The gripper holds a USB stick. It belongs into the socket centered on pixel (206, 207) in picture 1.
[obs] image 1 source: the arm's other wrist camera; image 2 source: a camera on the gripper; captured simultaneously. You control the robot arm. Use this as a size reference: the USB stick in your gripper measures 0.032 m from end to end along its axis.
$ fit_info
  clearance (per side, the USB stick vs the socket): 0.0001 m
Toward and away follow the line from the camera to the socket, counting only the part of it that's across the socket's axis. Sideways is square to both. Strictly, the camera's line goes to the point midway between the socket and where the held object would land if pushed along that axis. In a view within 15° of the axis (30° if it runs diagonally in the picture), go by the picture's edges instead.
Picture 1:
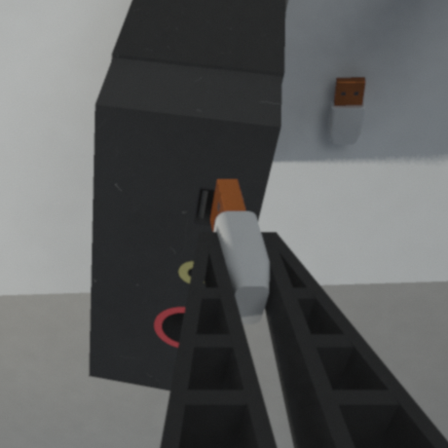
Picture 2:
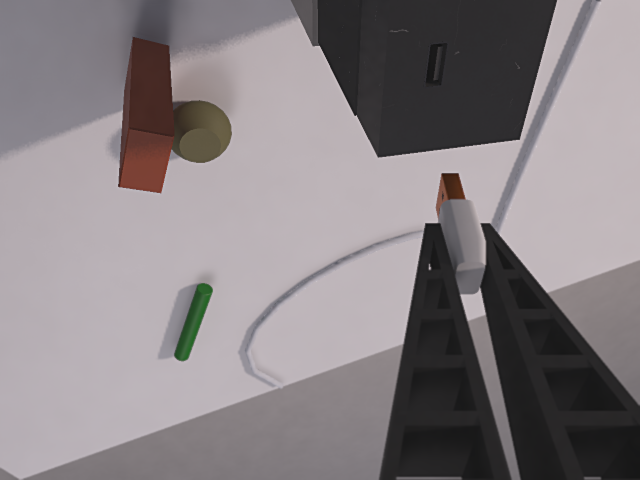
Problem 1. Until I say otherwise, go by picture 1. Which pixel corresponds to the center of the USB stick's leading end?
(223,199)
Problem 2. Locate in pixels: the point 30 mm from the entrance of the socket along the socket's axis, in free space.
(195,285)
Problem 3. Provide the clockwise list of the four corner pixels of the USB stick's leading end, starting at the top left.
(217,178), (237,178), (229,220), (209,220)
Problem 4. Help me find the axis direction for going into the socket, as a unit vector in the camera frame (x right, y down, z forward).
[0.22, -0.68, 0.70]
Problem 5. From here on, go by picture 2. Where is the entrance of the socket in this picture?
(435,65)
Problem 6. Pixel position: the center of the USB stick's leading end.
(446,190)
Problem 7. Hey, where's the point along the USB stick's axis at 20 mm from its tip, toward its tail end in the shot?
(459,242)
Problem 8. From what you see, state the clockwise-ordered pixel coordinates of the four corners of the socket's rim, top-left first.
(430,44), (447,42), (441,85), (424,87)
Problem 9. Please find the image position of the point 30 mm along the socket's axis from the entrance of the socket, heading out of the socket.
(481,123)
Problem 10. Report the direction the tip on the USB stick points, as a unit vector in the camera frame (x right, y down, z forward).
[0.00, -0.68, 0.73]
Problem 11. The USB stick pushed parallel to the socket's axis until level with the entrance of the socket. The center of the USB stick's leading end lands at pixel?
(415,140)
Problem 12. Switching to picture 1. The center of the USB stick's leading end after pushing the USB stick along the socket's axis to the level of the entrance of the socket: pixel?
(230,137)
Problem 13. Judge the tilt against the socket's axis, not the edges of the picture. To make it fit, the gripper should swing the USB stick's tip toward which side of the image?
Right
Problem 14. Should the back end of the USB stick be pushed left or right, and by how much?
Left, 13°
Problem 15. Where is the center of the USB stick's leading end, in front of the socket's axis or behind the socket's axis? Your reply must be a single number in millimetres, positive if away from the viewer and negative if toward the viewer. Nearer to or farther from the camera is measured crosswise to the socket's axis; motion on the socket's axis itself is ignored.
-23.1
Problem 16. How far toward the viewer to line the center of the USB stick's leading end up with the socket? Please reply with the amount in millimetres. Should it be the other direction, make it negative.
-23.1
